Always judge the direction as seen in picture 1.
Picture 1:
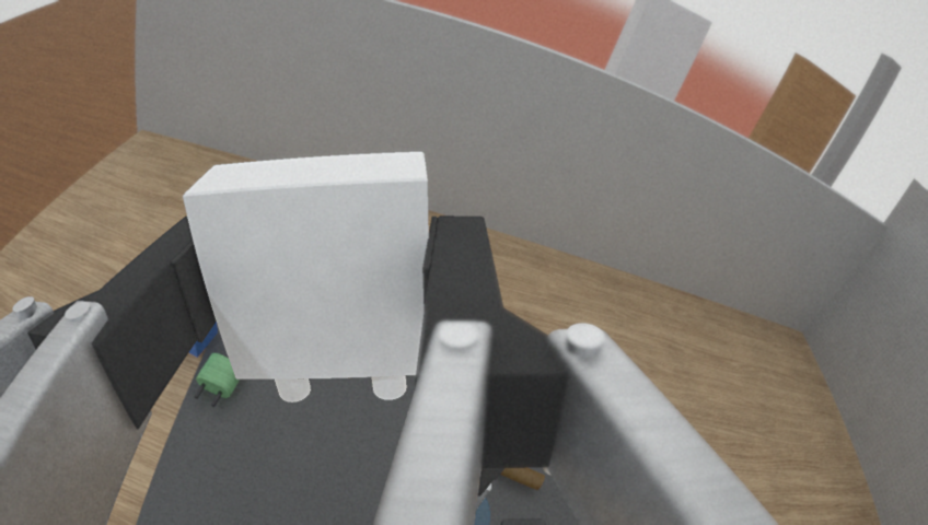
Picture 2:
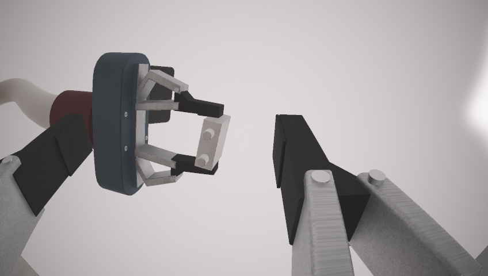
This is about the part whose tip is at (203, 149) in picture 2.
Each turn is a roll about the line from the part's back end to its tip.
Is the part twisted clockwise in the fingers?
No

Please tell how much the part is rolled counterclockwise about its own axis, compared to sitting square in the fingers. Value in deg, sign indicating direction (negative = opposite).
7.3
